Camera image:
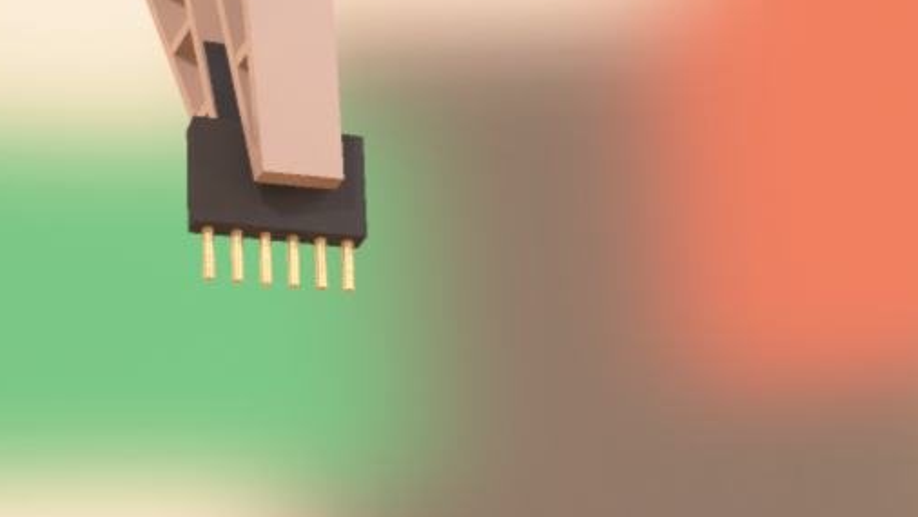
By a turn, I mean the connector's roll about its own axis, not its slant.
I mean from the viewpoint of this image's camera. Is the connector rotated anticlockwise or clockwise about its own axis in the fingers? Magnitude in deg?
Anticlockwise, 8.7°

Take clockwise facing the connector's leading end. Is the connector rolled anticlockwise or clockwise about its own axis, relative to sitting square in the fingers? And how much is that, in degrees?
Anticlockwise, 8.7°
